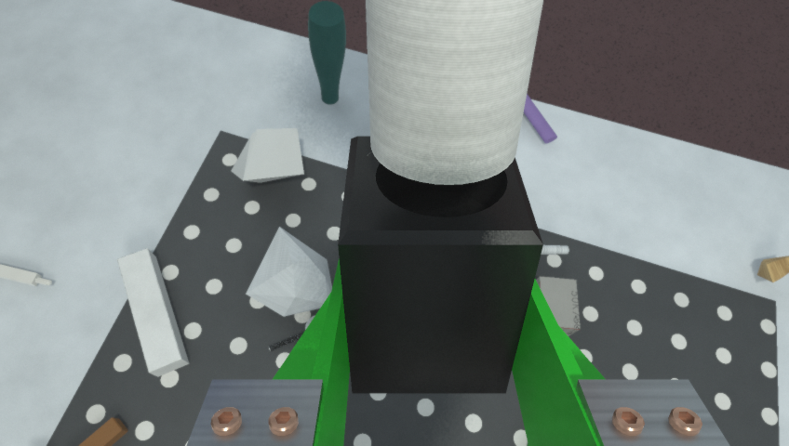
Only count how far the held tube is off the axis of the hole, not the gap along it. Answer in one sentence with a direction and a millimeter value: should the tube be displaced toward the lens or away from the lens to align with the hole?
It should be displaced 5 mm away from the lens.
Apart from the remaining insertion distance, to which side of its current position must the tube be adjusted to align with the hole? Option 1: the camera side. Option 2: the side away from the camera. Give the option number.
2
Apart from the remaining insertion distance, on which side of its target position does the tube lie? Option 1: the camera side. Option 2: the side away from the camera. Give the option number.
1
